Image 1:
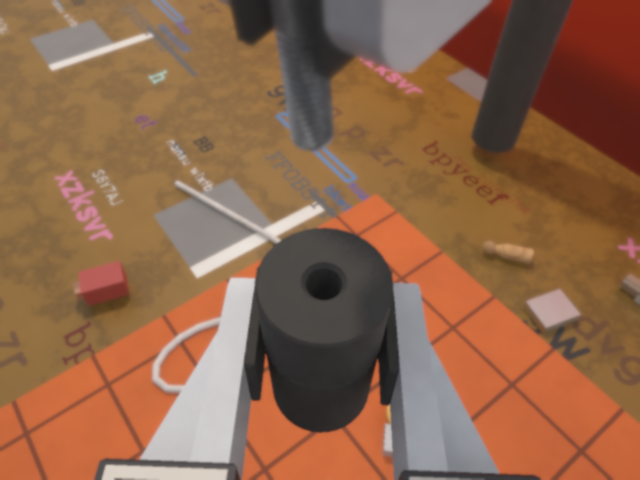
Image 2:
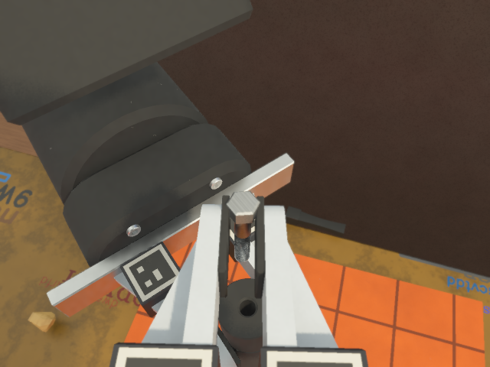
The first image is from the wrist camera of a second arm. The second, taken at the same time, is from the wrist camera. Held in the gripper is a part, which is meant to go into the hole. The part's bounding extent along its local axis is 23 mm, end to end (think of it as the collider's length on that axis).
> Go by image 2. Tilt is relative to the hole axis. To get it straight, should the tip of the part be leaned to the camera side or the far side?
Lean it 2° to the far side.
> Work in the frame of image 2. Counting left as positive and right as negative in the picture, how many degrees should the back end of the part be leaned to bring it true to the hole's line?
4°
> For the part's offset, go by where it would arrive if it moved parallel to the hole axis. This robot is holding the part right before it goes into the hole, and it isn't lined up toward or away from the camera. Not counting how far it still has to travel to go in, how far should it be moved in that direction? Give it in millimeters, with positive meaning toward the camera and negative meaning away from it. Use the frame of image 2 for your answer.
+2.8 mm
